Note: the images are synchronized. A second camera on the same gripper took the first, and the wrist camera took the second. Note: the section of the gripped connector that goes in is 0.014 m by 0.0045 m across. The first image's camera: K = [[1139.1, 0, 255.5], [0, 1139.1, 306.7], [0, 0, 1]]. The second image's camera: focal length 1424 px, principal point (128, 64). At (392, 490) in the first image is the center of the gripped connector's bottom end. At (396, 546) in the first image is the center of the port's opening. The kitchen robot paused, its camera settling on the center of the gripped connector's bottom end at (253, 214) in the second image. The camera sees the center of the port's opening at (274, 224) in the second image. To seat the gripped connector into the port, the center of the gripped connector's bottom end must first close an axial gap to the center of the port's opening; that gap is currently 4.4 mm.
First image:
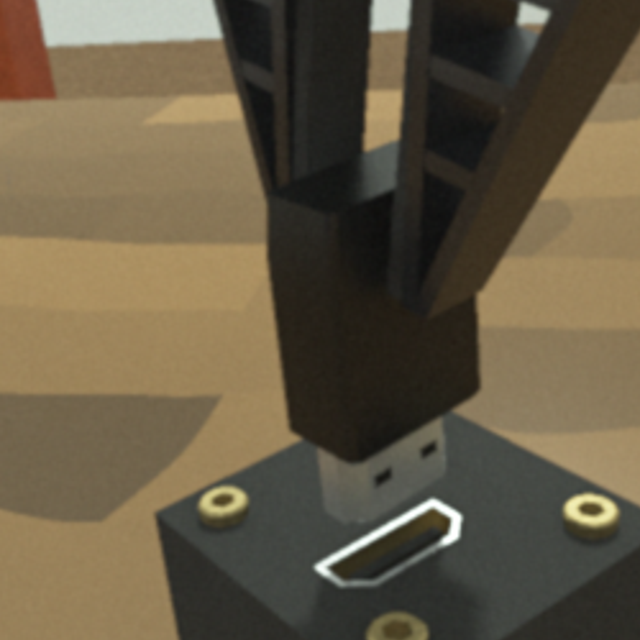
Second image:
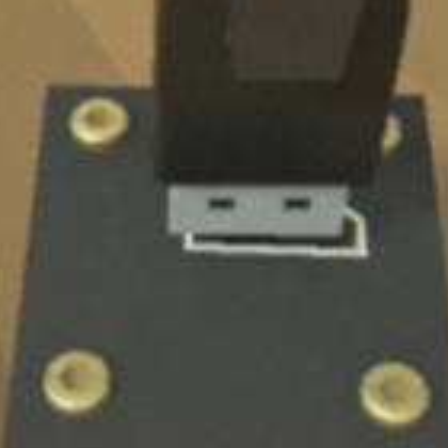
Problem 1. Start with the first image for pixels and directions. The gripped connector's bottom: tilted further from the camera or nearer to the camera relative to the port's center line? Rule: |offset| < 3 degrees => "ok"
ok

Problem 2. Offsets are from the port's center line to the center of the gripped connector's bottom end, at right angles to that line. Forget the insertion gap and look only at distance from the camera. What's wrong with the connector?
Too far from the camera.

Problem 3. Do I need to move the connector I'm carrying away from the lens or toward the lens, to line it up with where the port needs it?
I need to move it toward the lens.

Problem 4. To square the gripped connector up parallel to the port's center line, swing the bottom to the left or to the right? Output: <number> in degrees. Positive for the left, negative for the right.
0
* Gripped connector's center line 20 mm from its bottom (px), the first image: (377, 311)
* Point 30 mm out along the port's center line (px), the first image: (373, 266)
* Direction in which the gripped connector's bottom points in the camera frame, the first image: [0.12, 0.89, 0.44]
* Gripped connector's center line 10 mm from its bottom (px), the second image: (262, 136)
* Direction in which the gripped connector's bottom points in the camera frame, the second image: [0.00, 0.70, 0.72]
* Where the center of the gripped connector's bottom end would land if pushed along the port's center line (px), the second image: (251, 245)
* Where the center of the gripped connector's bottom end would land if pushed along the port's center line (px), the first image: (395, 526)
